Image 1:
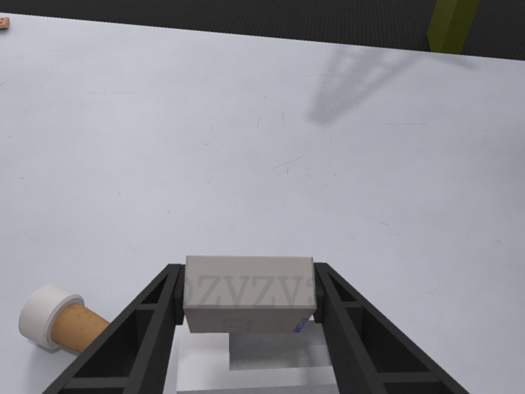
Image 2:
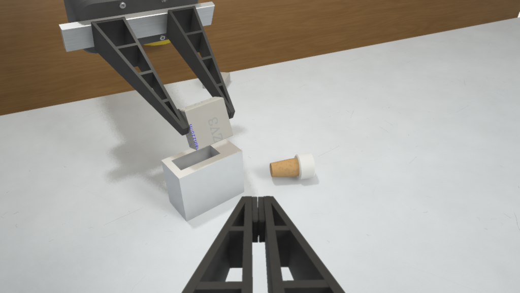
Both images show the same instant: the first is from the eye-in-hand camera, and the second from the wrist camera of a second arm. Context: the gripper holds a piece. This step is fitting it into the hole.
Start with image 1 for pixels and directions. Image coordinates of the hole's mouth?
[284, 343]
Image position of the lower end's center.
[244, 311]
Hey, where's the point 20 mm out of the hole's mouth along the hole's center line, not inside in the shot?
[289, 308]
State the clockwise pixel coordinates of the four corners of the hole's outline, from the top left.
[228, 323], [334, 319], [343, 365], [229, 370]
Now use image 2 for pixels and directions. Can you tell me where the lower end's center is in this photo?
[211, 141]
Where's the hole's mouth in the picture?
[196, 157]
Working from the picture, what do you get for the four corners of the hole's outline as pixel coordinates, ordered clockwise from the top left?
[171, 160], [209, 144], [220, 153], [180, 170]
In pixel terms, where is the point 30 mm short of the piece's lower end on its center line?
[200, 103]
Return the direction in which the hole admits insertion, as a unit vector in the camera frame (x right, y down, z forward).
[0.01, 0.84, 0.55]
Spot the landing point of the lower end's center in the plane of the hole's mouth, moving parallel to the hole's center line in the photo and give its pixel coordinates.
[213, 154]
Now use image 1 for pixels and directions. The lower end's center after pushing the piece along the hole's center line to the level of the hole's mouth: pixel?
[244, 330]
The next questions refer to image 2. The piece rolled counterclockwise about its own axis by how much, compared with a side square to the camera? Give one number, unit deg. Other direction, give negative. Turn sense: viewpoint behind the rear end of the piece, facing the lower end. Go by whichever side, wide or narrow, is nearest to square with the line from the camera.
23
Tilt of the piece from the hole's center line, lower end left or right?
right
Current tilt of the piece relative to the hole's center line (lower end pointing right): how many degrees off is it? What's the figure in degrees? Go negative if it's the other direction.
9
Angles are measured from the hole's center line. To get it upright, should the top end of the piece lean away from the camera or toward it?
toward
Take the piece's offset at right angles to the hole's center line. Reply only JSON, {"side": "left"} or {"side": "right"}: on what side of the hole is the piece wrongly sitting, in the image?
{"side": "right"}
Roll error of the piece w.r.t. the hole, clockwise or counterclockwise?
clockwise
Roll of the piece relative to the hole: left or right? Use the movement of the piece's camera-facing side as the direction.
left
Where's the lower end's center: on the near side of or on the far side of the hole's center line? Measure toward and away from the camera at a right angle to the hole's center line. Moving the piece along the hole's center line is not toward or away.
far side
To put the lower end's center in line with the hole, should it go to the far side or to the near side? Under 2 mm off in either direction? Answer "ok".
ok
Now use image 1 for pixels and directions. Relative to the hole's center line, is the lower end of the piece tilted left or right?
left
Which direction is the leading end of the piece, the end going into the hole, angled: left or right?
left
